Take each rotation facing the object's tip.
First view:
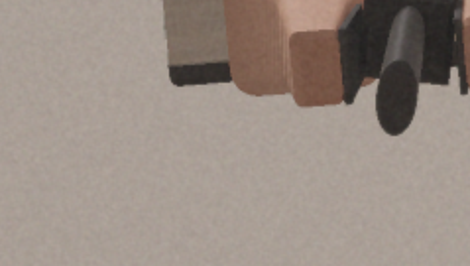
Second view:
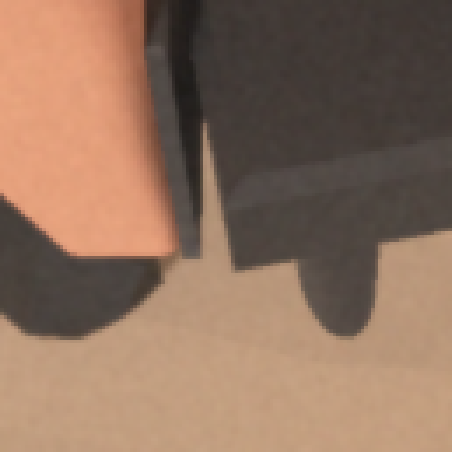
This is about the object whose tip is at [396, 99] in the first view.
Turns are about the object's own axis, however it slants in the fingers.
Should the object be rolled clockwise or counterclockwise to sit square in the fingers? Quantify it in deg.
Counterclockwise, 11.1 deg
